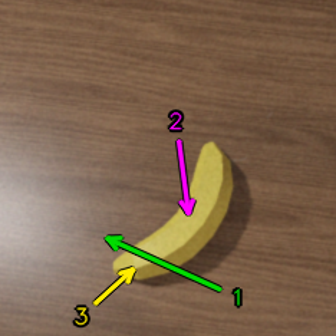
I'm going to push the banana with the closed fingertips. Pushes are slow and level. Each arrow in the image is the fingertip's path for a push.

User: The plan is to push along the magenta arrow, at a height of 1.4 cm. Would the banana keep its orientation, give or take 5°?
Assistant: No
